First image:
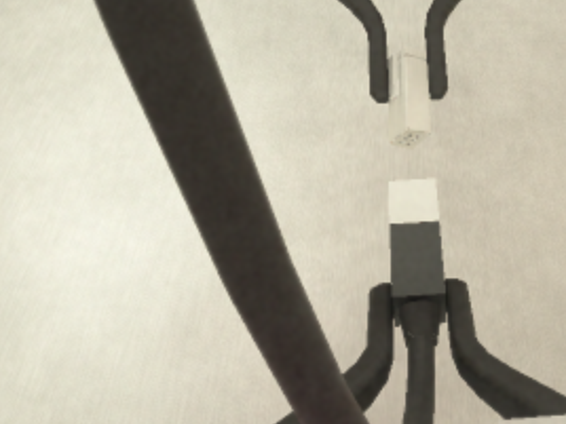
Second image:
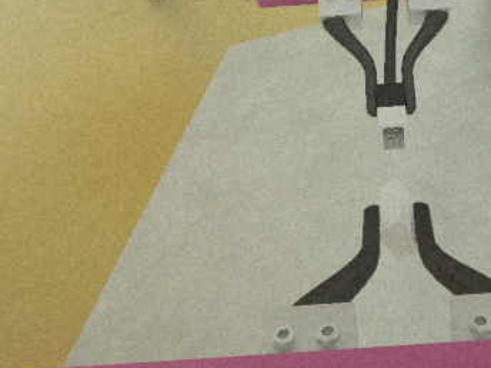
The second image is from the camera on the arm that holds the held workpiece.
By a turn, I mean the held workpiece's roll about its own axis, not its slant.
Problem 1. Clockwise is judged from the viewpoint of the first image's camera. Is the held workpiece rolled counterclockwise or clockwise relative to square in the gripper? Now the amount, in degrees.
30.8° clockwise
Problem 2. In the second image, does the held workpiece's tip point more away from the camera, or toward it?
away
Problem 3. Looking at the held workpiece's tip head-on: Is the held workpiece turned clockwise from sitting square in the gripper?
yes
